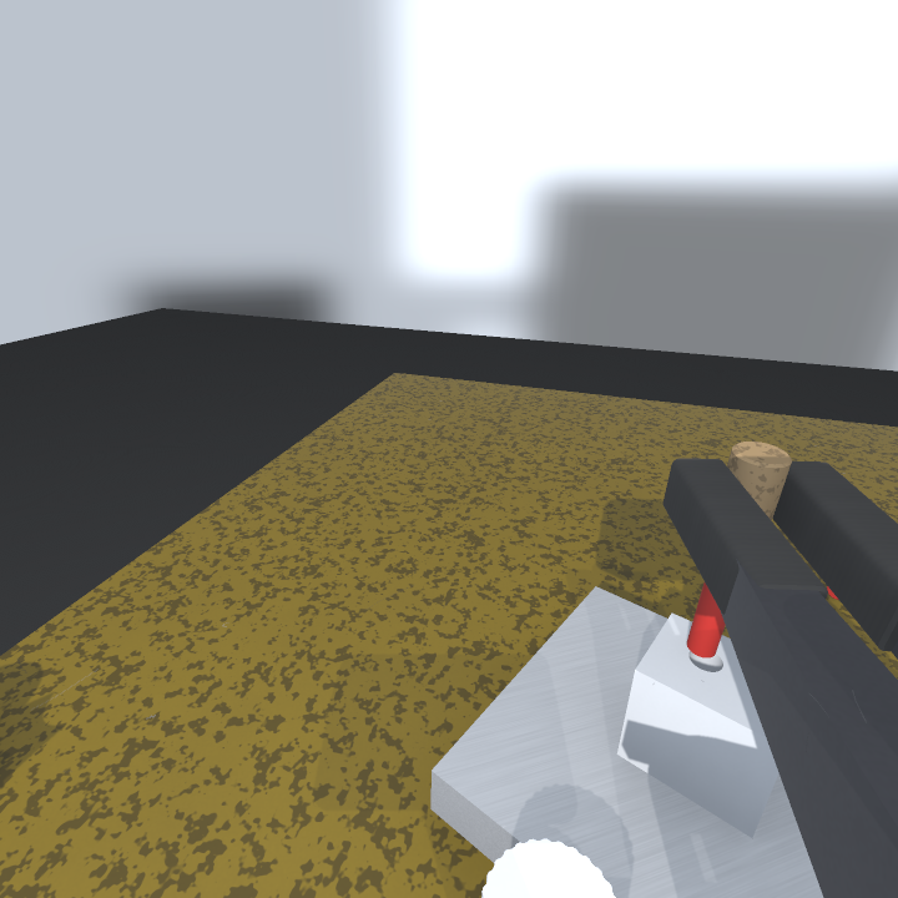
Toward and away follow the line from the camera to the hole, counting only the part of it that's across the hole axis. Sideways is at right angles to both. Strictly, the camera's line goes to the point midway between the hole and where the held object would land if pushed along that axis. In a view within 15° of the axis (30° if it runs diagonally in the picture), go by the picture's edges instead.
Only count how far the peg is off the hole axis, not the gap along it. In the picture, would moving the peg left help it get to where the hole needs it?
No
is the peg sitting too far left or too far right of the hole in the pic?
too far left
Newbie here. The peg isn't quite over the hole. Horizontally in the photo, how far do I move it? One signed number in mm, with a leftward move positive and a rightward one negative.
-1.6 mm
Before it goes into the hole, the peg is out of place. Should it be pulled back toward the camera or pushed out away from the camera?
Pulled back
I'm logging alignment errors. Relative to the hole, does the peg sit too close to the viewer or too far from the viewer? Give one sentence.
It sits too far from the viewer.
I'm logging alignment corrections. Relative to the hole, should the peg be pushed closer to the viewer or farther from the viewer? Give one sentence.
It should be pushed closer to the viewer.
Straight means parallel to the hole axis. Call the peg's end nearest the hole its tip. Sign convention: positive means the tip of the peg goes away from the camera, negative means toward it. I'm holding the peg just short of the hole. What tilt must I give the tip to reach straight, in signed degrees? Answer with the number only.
-3
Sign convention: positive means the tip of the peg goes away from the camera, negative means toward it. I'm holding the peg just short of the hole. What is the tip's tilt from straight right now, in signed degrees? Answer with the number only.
3
